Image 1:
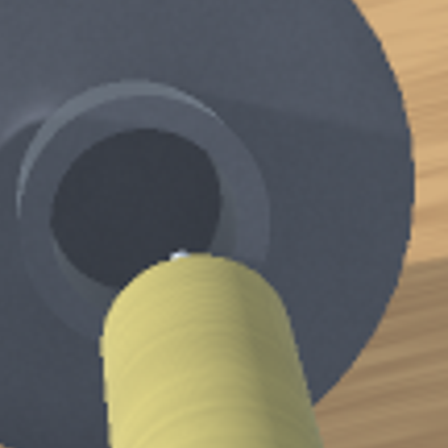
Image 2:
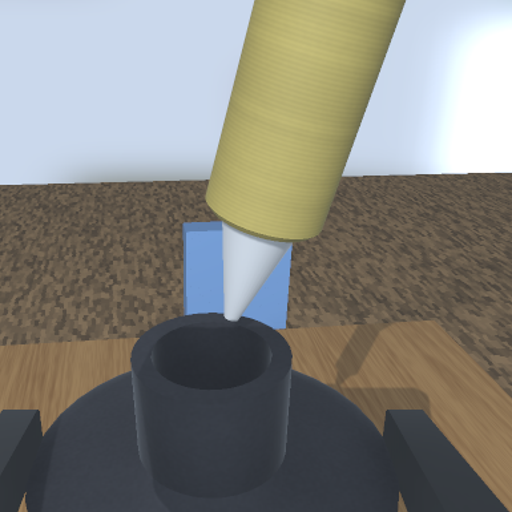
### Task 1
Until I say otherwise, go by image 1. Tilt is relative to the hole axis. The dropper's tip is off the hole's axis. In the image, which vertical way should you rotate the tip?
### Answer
Down

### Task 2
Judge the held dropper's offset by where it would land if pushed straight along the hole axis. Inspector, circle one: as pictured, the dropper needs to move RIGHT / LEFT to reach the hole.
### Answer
Left

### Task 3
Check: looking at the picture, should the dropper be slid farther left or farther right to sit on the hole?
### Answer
Farther left

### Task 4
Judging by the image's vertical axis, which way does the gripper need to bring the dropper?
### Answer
Up
